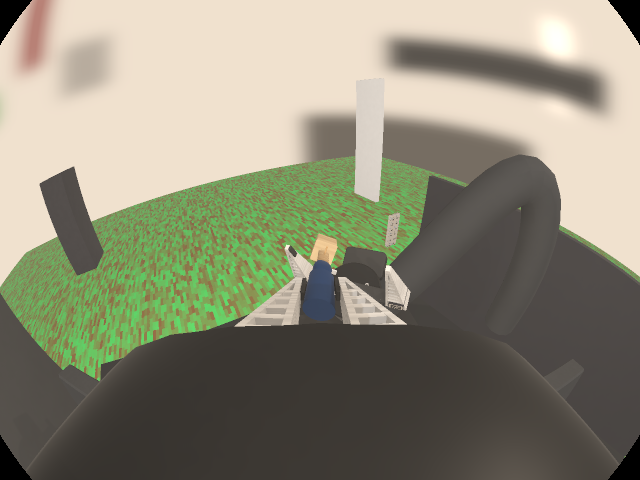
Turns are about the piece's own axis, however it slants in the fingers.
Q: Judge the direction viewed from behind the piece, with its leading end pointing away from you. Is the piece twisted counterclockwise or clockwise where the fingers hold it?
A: Clockwise
